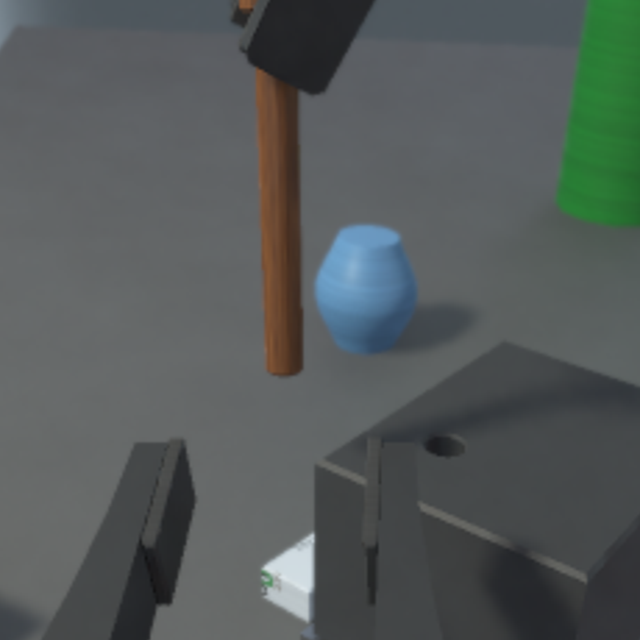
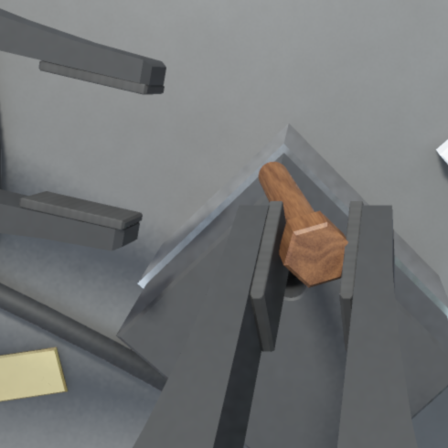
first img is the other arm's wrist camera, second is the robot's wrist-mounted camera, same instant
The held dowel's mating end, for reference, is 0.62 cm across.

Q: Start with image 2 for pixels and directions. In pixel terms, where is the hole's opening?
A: x=290, y=283
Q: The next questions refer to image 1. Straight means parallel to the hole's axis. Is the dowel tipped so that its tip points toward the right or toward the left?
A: Its tip points toward the right.
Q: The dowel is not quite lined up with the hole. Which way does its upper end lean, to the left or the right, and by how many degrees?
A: To the left, 2.0°
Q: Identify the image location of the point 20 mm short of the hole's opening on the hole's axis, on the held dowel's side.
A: x=454, y=343
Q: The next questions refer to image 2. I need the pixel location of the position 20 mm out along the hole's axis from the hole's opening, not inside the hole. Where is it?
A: x=287, y=312
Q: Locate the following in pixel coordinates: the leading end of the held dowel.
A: x=273, y=175
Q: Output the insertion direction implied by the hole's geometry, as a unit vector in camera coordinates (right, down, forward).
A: [-0.12, -0.29, 0.95]
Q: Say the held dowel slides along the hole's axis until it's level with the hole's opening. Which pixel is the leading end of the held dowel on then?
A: x=277, y=160
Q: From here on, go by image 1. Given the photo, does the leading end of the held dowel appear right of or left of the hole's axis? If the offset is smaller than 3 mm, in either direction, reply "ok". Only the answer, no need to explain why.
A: Left
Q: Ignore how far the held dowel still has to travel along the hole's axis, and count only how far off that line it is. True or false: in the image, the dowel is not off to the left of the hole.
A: False
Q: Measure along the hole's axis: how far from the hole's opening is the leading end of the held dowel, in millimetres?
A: 17.1 mm
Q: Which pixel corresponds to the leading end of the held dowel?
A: x=284, y=371
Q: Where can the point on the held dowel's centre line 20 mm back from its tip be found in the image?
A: x=281, y=248
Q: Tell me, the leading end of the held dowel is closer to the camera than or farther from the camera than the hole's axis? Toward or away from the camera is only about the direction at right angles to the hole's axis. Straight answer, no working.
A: Closer
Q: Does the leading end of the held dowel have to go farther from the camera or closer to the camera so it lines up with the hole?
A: Farther
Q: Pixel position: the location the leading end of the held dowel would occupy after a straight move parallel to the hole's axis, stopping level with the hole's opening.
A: x=285, y=460
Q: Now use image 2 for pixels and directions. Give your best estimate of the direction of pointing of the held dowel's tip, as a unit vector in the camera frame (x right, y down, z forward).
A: [-0.28, -0.28, 0.92]
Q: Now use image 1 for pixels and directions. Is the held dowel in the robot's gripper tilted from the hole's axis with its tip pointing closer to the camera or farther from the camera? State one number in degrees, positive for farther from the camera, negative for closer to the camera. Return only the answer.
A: -8.8
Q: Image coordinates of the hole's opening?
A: x=444, y=444
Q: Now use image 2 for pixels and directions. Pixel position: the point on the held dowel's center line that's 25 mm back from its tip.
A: x=288, y=202
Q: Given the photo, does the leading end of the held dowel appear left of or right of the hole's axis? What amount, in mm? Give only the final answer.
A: 1.6 mm left
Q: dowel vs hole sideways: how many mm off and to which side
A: 1.6 mm, left
